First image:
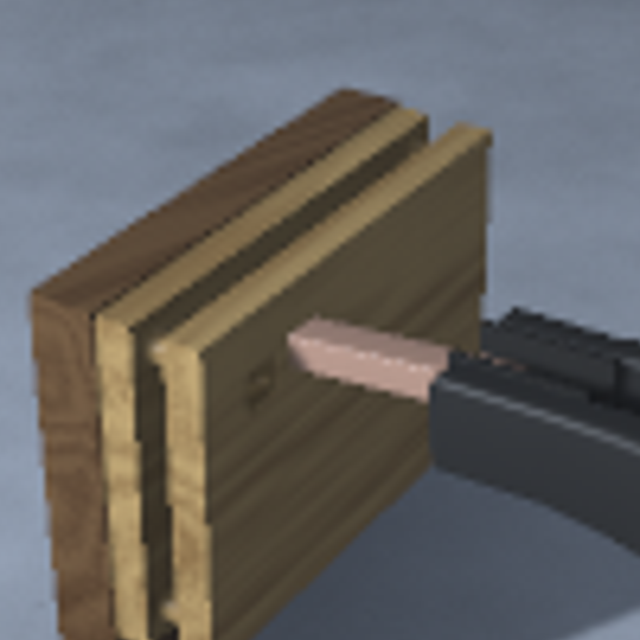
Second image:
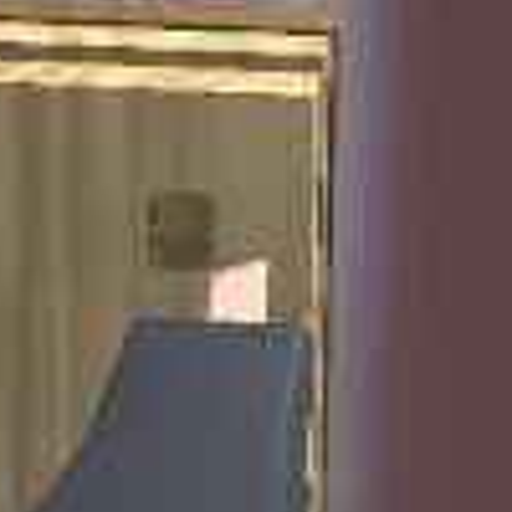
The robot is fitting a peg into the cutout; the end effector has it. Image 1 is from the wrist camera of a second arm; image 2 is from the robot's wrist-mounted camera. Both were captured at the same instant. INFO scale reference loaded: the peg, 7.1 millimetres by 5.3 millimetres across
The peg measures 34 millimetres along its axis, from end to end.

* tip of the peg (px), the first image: (303, 342)
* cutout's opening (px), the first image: (262, 384)
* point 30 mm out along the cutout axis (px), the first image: (444, 446)
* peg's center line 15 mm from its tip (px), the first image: (393, 363)
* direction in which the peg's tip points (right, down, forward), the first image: [-0.85, -0.19, 0.50]
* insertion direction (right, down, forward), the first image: [-0.85, -0.27, 0.45]
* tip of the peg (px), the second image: (238, 293)
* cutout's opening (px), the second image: (180, 232)
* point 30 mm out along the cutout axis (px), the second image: (121, 385)
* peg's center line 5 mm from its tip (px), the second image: (236, 317)
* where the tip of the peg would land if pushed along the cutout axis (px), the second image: (244, 272)
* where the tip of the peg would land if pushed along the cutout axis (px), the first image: (277, 333)

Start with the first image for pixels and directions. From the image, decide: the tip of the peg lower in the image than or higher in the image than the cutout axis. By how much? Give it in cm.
0.8 cm higher

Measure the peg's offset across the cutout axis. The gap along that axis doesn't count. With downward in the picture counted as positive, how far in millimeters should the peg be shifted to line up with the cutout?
+8 mm

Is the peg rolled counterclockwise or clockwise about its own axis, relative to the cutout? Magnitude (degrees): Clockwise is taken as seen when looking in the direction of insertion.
3 degrees clockwise

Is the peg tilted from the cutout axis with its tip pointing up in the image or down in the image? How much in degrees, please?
4 degrees down

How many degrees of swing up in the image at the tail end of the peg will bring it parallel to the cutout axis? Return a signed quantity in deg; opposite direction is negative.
-4

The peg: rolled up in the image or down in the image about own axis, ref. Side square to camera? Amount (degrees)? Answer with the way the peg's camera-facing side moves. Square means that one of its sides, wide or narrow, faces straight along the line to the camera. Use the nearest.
Unclear from this view: probably between 14 degrees up and 46 degrees down. A closer look or another angle would help.

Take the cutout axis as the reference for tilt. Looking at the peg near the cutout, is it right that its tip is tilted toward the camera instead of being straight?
No

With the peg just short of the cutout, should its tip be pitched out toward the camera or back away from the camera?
Out toward the camera

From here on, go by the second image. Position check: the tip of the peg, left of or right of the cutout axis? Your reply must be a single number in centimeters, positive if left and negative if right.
-0.7

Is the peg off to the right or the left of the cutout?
It's off to the right.
